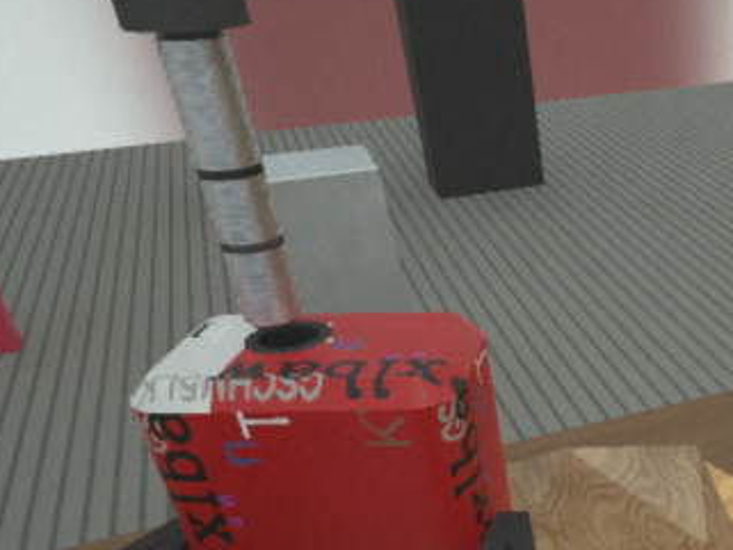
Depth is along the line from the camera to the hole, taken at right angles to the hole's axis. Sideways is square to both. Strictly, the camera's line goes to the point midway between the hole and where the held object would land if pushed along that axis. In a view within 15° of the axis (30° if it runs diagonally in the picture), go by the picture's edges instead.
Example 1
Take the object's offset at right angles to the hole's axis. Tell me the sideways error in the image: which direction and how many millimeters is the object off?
Left, 0.9 mm
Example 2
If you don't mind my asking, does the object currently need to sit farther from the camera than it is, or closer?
farther
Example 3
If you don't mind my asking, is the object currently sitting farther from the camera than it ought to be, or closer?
closer
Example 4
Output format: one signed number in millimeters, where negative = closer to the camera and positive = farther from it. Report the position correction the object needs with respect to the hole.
1.1
